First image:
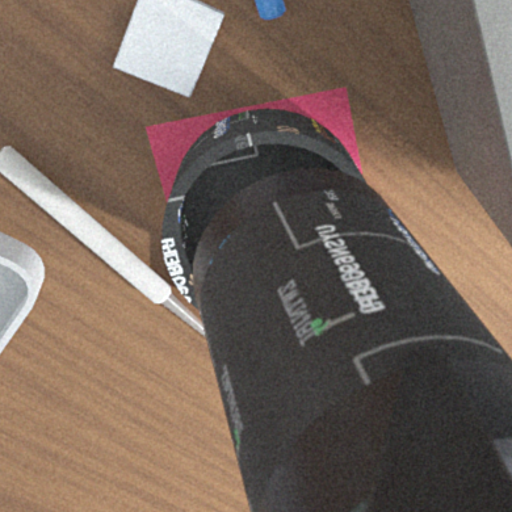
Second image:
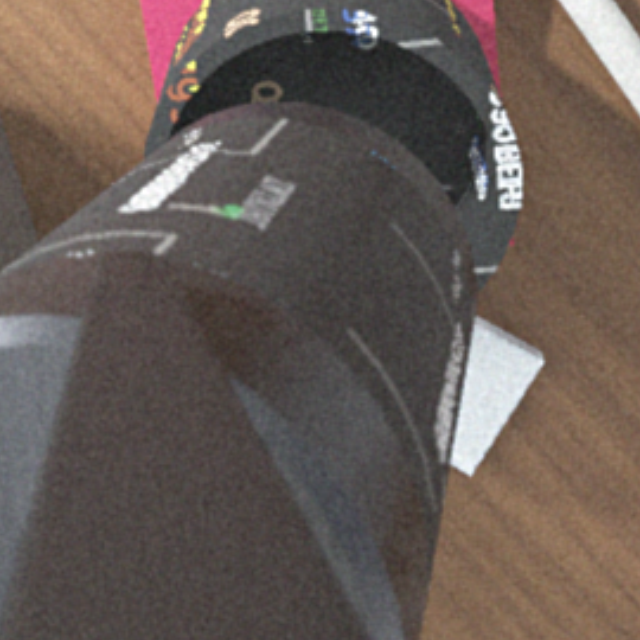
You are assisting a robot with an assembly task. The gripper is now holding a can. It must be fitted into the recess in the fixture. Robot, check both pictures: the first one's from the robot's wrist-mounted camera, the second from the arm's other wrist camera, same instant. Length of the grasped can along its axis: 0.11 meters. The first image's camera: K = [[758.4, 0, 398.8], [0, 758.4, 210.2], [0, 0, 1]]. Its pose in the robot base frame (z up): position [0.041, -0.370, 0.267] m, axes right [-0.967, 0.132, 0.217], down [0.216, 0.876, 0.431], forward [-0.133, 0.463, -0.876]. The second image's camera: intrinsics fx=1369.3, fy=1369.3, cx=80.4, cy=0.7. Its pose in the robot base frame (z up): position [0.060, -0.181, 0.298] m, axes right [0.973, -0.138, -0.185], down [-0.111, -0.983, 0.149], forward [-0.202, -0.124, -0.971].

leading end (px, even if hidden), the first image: (299, 262)
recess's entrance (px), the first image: (274, 237)
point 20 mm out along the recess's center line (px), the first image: (276, 258)
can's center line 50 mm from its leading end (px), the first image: (353, 368)
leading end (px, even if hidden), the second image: (290, 277)
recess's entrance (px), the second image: (327, 187)
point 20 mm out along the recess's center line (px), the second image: (328, 236)
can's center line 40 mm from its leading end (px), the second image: (237, 364)
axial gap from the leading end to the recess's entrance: 31 mm
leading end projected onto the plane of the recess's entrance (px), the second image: (293, 197)
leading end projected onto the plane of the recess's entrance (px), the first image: (292, 228)

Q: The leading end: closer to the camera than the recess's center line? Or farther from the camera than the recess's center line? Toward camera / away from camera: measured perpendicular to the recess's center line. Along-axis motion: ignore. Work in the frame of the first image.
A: closer

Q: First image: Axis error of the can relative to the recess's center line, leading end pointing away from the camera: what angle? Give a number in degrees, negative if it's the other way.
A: -11

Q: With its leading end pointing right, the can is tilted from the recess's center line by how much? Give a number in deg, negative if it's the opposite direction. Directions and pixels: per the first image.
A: -9

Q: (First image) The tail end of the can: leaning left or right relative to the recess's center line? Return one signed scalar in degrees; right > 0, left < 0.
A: +9
